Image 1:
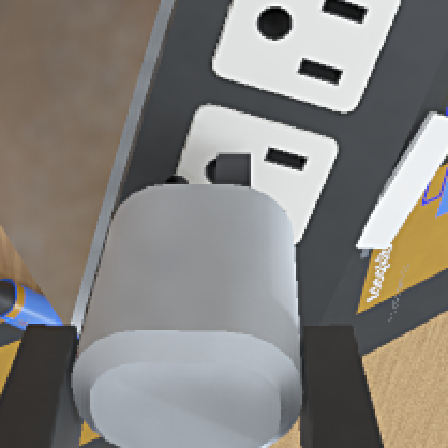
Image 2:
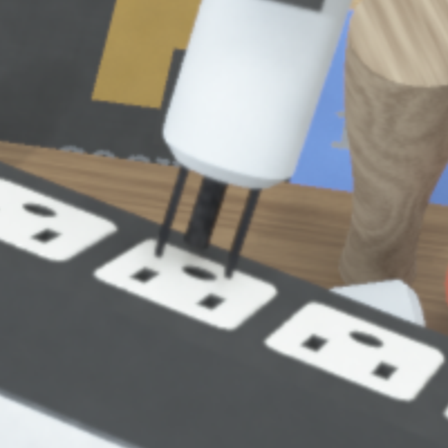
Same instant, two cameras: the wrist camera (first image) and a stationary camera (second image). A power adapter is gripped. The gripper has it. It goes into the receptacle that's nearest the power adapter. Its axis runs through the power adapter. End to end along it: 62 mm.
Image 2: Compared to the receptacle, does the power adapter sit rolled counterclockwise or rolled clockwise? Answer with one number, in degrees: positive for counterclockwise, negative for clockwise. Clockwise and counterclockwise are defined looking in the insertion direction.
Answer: +18
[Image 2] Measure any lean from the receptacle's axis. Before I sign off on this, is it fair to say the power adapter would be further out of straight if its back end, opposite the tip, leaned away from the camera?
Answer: Yes
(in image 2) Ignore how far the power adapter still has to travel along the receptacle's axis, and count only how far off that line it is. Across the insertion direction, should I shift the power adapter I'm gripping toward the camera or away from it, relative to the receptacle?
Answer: I should shift it toward the camera.
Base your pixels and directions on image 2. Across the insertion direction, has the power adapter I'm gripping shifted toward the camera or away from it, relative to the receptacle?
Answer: It has shifted away from the camera.
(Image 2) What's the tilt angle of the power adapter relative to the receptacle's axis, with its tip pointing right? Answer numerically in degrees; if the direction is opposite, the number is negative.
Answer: -1
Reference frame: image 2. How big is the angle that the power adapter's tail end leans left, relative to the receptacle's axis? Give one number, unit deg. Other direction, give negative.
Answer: -1
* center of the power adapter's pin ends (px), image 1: [207, 184]
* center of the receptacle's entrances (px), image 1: [250, 179]
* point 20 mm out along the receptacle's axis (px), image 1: [252, 237]
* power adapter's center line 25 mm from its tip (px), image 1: [200, 257]
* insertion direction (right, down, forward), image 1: [-0.02, -0.52, 0.85]
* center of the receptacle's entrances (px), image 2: [188, 281]
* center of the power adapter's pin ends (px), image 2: [194, 255]
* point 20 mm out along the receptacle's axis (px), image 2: [219, 173]
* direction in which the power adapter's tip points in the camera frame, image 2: [-0.28, 0.87, 0.41]
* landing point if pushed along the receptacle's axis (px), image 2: [190, 265]
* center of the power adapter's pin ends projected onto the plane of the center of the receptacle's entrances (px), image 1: [207, 179]
